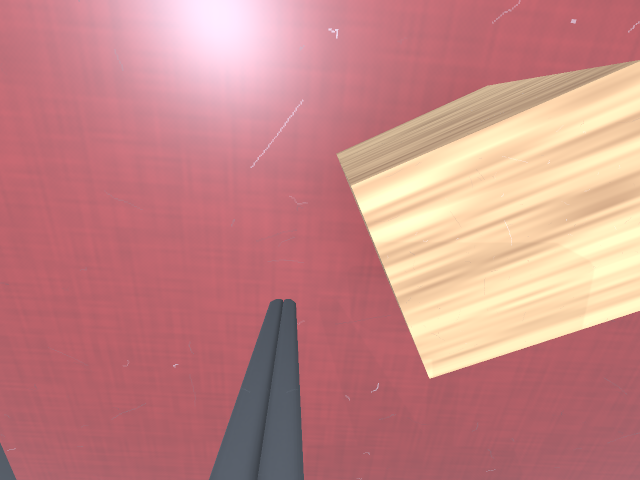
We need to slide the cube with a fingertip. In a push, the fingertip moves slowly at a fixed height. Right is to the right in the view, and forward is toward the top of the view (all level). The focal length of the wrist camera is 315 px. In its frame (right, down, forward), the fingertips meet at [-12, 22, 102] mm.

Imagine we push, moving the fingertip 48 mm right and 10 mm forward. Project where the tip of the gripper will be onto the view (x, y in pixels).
[436, 279]

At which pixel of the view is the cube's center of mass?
[462, 213]

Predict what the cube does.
It slides, and turns counterclockwise by about 15° (seen from above).

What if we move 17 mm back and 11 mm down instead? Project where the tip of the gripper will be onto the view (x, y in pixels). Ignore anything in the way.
[288, 327]

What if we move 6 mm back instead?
[284, 321]

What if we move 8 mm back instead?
[284, 327]

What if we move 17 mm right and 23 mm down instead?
[334, 273]

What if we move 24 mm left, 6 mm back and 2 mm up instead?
[210, 326]

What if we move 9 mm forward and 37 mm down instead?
[291, 238]

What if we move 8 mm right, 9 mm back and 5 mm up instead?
[307, 339]
